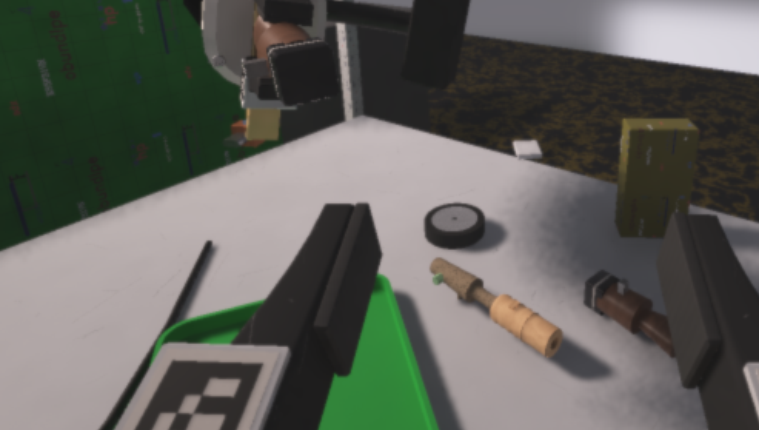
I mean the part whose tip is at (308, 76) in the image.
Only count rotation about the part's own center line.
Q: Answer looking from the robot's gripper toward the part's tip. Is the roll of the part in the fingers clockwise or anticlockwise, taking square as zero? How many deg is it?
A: 15° clockwise
